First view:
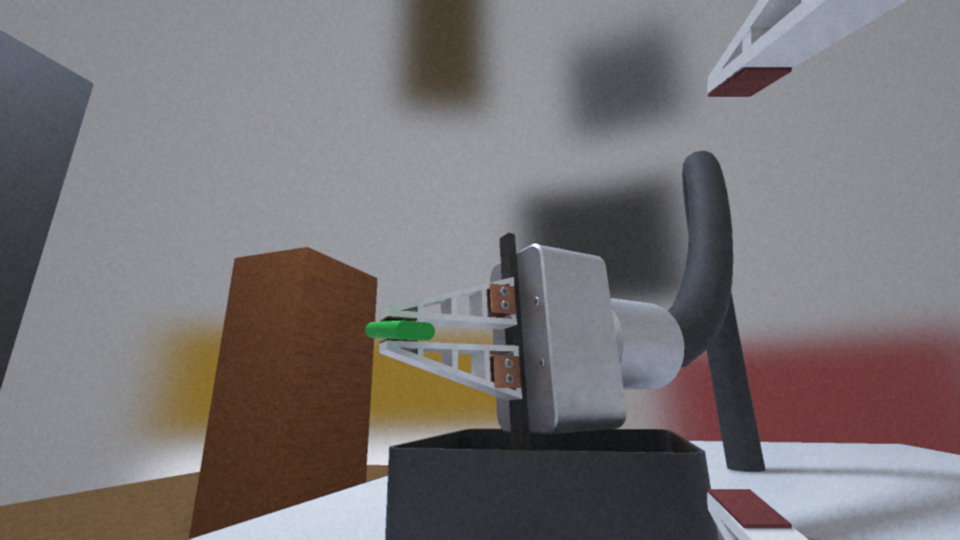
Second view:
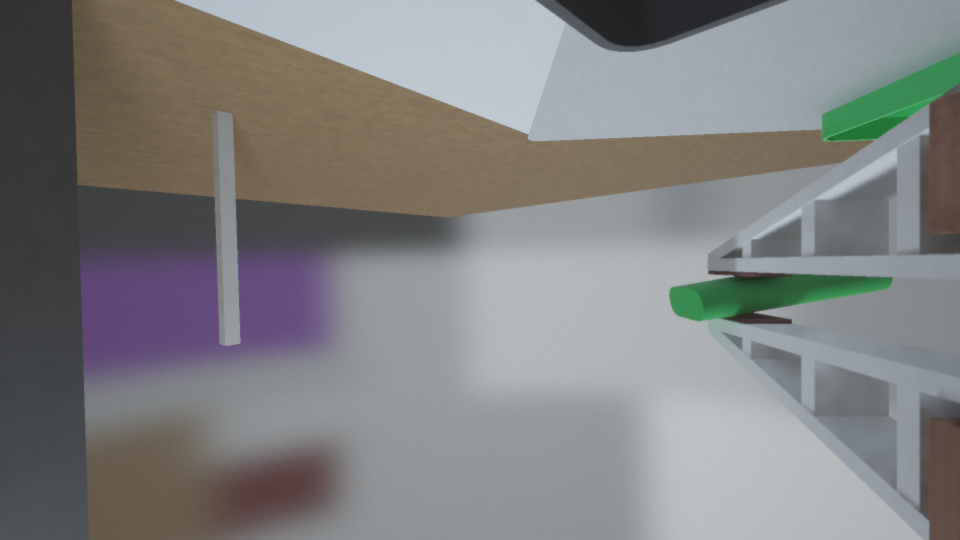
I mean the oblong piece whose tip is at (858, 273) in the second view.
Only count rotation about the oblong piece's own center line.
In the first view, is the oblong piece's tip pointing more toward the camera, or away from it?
Toward
